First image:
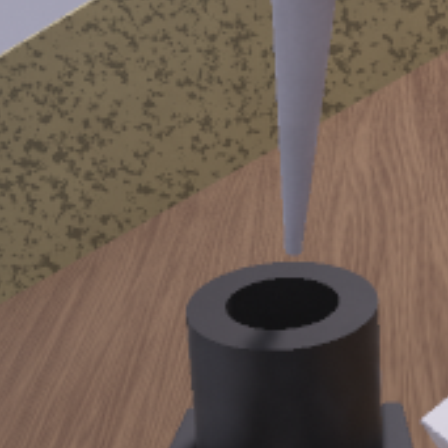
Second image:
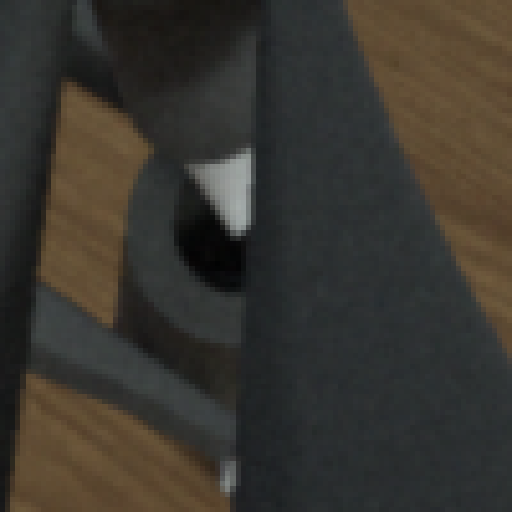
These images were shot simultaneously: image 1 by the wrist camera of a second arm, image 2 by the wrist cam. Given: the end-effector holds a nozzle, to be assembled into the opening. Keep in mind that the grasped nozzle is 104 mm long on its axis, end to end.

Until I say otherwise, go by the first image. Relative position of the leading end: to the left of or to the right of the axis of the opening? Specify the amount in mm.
Right, 2 mm
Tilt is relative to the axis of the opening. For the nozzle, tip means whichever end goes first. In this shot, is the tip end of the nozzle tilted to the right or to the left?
It's tilted to the left.
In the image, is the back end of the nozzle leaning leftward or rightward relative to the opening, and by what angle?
Rightward, 5°
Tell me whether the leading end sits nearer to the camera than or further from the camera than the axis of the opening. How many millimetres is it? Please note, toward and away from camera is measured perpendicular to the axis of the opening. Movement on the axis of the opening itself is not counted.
0 mm
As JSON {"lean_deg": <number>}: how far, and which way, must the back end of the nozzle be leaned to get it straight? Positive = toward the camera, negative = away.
{"lean_deg": -5}
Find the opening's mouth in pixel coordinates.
(282, 302)
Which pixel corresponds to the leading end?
(293, 251)
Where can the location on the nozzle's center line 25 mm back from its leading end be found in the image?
(301, 44)
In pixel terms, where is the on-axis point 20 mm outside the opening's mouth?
(273, 138)
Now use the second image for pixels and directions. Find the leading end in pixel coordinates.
(237, 221)
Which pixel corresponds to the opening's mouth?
(239, 223)
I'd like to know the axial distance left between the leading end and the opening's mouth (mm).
6 mm
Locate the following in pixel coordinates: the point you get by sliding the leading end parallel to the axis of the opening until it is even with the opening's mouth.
(232, 238)
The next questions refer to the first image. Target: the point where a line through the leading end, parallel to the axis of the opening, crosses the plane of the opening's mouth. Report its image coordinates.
(296, 301)
